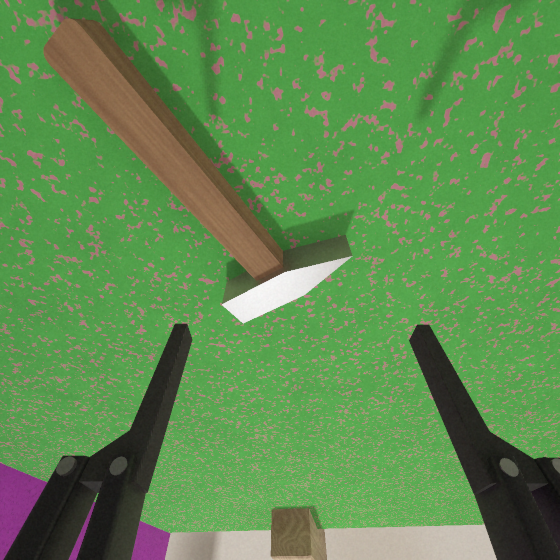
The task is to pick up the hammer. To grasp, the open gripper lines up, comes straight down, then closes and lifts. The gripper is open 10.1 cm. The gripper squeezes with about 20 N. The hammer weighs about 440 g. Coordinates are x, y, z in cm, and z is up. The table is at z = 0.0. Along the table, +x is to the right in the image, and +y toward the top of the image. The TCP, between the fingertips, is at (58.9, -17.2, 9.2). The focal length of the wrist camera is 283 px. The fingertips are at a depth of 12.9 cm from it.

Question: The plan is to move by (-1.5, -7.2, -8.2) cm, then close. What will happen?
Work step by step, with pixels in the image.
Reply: Open fingertips: (214, 309) and (334, 309)
Their height above the table: 1.0 cm
Way in: clear.
The fingers overlap it by 1.5 cm from their tips.
They only catch its edge, so the first finger pushes it aside.
Answer: A finger catches its edge, and pushes it aside.

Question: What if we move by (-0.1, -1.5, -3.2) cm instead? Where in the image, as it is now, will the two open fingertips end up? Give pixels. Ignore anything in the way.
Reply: (207, 304) and (382, 305)

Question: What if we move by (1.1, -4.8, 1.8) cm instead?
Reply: (222, 417) and (416, 418)

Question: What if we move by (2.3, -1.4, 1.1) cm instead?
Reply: (241, 371) and (462, 372)

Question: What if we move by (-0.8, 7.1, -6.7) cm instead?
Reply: (175, 122) and (391, 123)

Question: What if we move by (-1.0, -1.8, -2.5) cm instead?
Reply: (190, 317) and (369, 318)

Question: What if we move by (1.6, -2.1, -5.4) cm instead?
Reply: (241, 286) and (397, 287)

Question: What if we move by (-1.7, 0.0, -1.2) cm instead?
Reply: (161, 313) and (369, 314)
